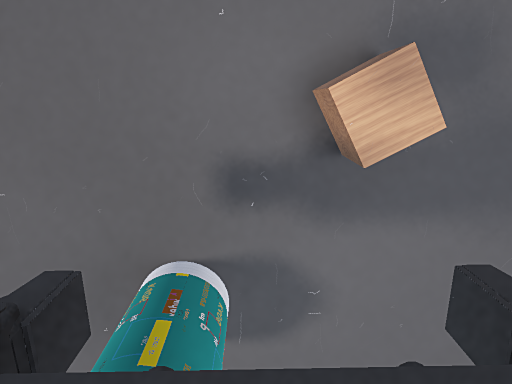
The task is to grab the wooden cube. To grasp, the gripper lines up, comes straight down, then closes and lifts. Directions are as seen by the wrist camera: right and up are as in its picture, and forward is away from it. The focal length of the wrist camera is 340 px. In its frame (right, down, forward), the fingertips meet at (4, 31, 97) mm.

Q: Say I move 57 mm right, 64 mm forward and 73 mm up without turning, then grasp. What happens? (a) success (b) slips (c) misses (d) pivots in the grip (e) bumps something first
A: a

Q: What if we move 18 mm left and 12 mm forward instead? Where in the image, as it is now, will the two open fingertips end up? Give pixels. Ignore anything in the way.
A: (48, 290) and (370, 285)

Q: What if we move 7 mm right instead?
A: (110, 303) and (471, 297)

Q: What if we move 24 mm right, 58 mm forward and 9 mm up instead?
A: (202, 240) and (429, 237)

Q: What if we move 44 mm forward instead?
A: (140, 268) and (388, 264)

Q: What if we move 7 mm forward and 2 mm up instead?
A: (99, 289) and (435, 283)

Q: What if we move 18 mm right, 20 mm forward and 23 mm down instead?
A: (167, 350) and (466, 344)

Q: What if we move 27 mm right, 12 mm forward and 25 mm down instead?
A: (190, 370) and (510, 364)
